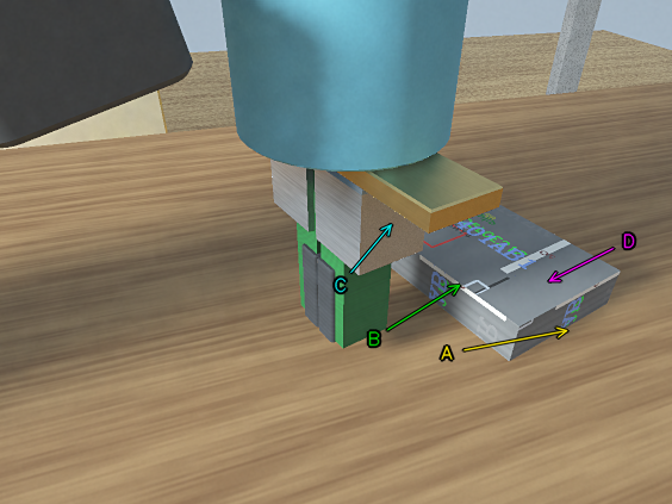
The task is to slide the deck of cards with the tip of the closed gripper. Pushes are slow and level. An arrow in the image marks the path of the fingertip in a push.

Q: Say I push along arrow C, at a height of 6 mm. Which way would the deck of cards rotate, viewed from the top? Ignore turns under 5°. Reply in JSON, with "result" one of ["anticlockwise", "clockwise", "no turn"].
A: {"result": "clockwise"}

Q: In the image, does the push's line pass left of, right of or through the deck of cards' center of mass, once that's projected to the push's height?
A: Left of it

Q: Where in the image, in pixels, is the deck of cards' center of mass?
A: (486, 260)

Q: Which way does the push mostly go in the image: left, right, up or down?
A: up

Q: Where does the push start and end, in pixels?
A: From (351, 272) to (390, 225)
